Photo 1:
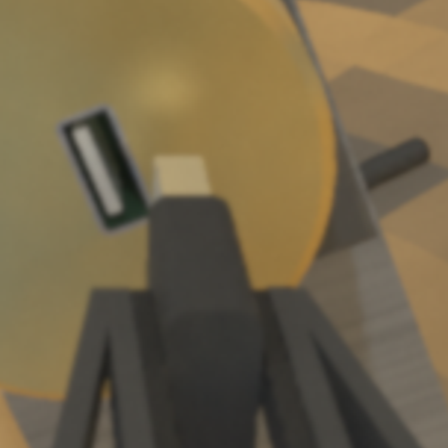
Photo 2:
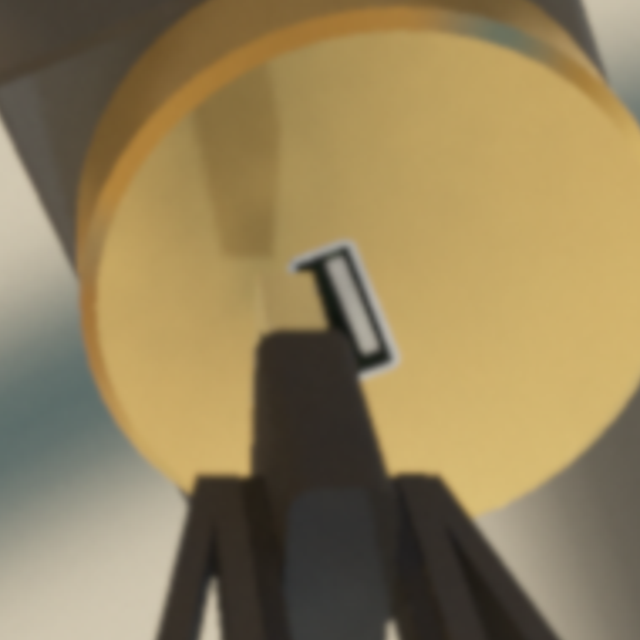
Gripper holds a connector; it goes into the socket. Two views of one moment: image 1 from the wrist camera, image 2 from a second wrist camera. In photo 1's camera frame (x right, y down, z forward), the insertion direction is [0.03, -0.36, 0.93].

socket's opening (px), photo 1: (106, 171)
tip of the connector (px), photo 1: (176, 214)
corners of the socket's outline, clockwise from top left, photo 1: (59, 125), (106, 107), (152, 215), (106, 232)
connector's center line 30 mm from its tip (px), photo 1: (206, 370)
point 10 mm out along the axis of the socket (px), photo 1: (110, 212)
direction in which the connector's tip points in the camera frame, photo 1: [0.03, -0.36, 0.93]
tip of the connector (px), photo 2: (280, 336)
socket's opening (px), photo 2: (344, 313)
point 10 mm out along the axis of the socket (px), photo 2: (362, 370)
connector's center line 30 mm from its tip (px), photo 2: (330, 546)
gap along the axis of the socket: 0.007 m
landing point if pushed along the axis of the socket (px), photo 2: (271, 298)
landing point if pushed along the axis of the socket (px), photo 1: (170, 186)
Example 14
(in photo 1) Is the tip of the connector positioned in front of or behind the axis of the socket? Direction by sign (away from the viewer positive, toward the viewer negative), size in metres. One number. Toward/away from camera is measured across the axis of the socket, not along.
0.003
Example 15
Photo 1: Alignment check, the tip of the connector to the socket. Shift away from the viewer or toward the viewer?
toward
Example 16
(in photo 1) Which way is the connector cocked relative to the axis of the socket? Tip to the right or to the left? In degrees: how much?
0°
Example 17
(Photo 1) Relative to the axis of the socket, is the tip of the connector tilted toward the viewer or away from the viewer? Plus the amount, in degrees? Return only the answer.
0°
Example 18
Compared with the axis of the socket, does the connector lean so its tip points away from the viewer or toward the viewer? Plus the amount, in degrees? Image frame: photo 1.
0°
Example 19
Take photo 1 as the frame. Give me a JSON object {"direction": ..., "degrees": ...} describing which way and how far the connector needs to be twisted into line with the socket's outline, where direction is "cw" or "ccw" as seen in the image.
{"direction": "ccw", "degrees": 23}
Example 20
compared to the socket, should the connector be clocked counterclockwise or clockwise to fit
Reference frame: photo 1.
counterclockwise
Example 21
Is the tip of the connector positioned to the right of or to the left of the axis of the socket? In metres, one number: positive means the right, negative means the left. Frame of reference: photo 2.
-0.006
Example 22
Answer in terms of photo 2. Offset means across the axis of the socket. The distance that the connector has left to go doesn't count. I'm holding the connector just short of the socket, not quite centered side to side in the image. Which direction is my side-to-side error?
Leftward.
